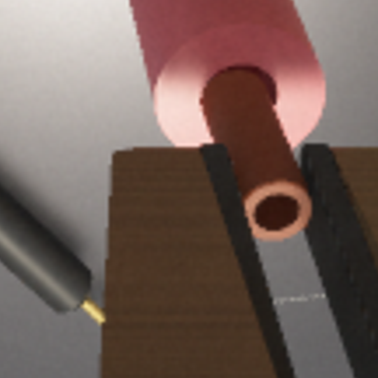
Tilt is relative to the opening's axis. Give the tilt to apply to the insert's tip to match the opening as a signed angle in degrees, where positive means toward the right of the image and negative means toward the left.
+1.9°

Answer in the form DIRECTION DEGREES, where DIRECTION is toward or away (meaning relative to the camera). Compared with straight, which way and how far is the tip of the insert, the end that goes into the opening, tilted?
toward 2.8

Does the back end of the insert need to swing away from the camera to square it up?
No

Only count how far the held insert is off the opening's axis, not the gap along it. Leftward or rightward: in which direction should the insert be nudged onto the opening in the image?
Rightward

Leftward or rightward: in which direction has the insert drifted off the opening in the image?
Leftward
